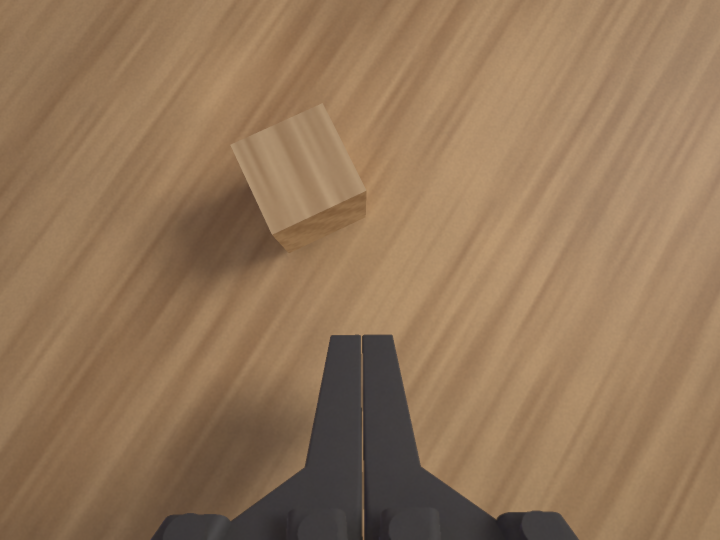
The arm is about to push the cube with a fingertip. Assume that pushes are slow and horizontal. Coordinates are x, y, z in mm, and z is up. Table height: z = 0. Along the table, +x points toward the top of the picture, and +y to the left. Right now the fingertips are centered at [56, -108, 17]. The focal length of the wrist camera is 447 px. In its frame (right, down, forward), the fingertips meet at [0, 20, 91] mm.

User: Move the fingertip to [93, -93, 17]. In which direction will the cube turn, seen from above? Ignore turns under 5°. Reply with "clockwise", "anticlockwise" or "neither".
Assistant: clockwise

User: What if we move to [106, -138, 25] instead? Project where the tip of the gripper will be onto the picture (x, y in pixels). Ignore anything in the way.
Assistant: [510, 120]
